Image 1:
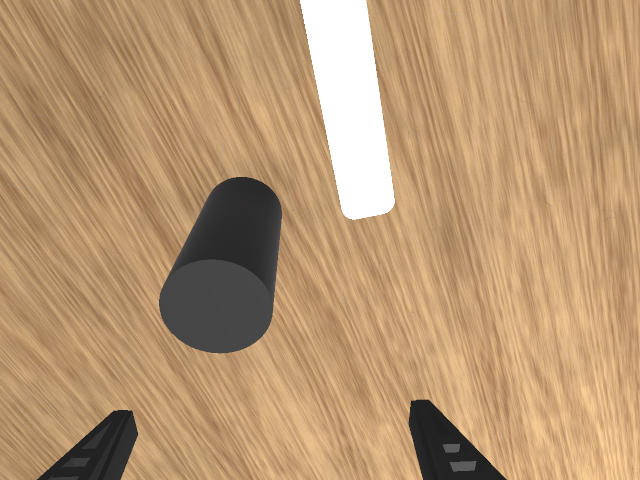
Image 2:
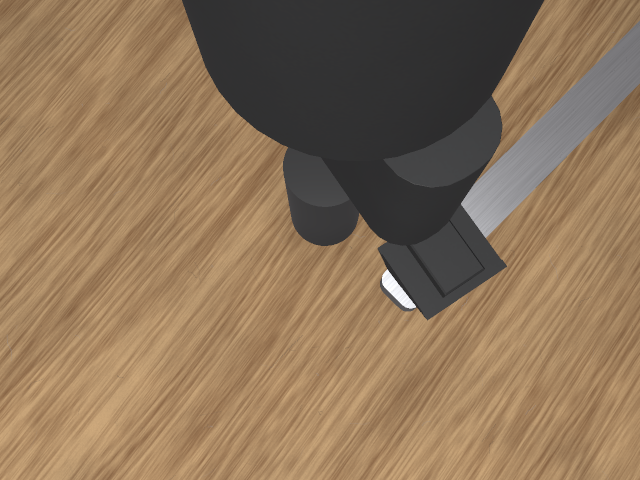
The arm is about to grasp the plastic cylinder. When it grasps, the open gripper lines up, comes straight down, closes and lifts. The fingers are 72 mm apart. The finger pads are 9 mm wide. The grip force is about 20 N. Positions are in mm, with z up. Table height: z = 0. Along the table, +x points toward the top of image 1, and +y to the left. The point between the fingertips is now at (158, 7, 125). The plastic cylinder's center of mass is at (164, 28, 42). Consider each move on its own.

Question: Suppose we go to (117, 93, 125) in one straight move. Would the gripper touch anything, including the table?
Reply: No.

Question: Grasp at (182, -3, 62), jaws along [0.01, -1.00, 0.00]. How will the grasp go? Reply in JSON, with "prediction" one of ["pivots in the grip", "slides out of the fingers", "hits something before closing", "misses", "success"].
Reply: {"prediction": "hits something before closing"}

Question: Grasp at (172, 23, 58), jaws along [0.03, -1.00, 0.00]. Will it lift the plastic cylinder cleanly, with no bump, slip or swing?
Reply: Yes.

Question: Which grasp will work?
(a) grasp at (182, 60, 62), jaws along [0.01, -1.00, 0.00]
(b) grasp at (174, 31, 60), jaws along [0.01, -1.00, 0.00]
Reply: (b)

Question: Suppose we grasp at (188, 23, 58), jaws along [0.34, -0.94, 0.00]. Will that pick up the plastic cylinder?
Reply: No
